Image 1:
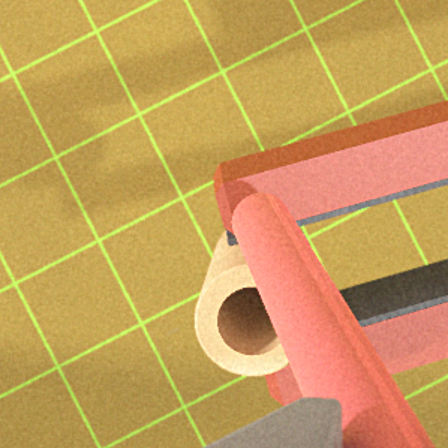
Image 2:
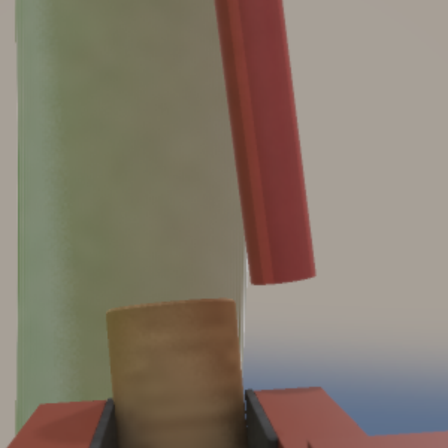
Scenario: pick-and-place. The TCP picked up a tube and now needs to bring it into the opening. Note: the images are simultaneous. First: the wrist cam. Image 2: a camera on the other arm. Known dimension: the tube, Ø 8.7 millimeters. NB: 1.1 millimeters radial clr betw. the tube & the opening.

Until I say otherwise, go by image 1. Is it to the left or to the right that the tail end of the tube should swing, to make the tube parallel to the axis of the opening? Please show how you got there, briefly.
Tip at [260, 221]
50 mm back along its center line: [316, 328]
If it were straight, that would be at [237, 329]
The difference has a component of 78.1 px to the right
At about 8.89 px/mm, that's 78.1 / 8.89 = 8.8 mm
Its tail end leans asin(8.8 / 50) = 10° that way, so its tip points to the left
Final answer: Left
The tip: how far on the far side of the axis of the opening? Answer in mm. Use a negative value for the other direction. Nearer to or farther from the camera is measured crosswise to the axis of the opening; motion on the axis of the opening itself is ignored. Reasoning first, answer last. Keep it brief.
Image 1: tip at [260, 221], opening at [252, 321]
Image 2: tip at [283, 279], opening at [170, 304]
Let g be the gap along the axis, d the offset away from image 1's camera, and s the offset to the right in image 1
s ≈ -1.8 mm
In image 1 it looks -14.6 mm out along the axis: 0.32 g + 0.95 d + 0.01 s = -14.6
In image 2 it looks 2.0 mm out along the axis: 1.0 g - 0.02 d + 0.05 s = 2.0
Solving: g = 1.8 mm, d = -15.9 mm
Final answer: -15.9
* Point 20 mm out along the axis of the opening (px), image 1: [244, 367]
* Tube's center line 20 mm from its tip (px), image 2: [264, 127]
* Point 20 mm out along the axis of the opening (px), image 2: [157, 159]
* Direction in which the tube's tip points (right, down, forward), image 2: [0.13, 0.98, 0.13]
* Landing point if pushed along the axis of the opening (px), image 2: [284, 292]
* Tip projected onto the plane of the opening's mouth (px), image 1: [261, 218]
